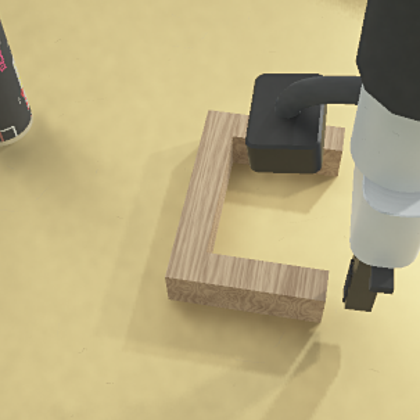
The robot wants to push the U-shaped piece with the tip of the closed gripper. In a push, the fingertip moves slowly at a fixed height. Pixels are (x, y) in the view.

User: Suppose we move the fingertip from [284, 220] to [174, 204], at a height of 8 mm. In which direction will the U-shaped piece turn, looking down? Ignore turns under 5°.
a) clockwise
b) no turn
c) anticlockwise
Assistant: b

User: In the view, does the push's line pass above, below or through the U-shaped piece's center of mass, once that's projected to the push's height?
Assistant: Through it

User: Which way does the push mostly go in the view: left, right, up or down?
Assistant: left
